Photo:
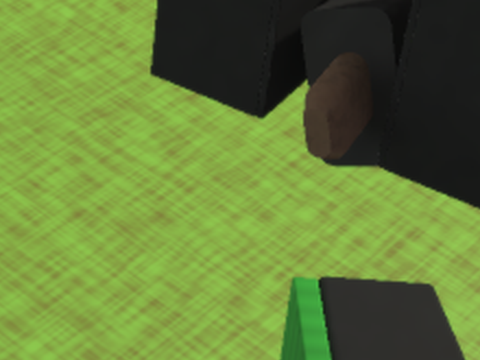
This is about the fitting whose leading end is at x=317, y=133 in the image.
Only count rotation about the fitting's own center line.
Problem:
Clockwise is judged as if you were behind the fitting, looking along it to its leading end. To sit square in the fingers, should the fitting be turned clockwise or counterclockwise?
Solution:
Counterclockwise

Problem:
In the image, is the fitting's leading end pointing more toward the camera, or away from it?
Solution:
Toward

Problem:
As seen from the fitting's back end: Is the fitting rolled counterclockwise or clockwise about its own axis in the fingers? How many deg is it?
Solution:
20° clockwise
